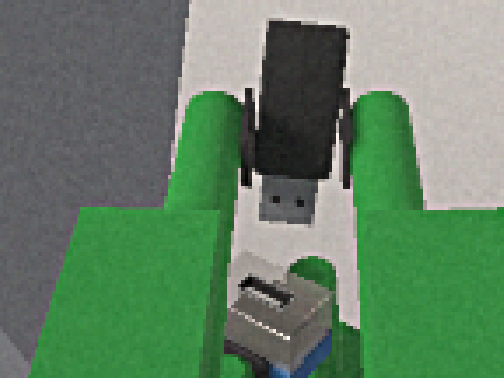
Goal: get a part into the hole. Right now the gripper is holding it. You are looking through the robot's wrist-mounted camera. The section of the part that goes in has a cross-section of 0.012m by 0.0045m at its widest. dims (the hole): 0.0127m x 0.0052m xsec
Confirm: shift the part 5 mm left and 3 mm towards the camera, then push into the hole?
Not yet. Swing the part's tail end 7° left and 11° towards the camera, pivoting on its tip. Roll it 33° clockwise, as seen from its tail end. Then make that move, and push it straight in.
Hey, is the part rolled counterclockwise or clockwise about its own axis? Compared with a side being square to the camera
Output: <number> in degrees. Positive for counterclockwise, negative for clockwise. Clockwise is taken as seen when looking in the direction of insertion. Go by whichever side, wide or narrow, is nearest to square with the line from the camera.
+2
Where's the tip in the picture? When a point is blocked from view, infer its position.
[285, 218]
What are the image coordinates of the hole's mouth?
[266, 291]
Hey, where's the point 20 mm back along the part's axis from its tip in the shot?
[295, 137]
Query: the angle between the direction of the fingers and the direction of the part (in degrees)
101
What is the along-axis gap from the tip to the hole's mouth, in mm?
20
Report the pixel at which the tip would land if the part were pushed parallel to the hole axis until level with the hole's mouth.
[287, 280]
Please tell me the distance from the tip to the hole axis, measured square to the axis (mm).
6
